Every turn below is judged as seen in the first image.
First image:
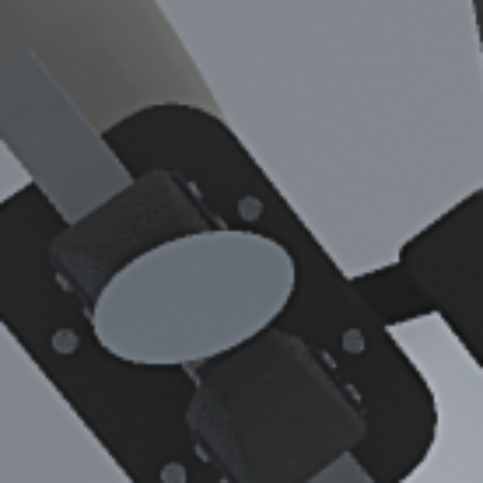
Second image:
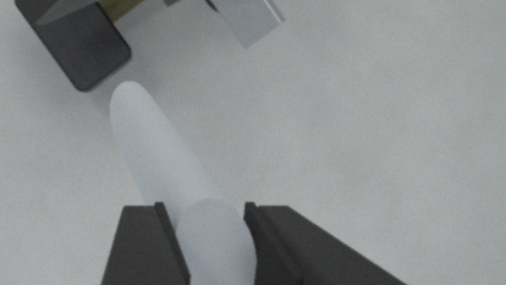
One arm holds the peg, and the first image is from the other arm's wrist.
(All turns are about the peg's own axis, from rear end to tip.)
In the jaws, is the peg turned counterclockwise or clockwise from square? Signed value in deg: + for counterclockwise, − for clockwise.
-16
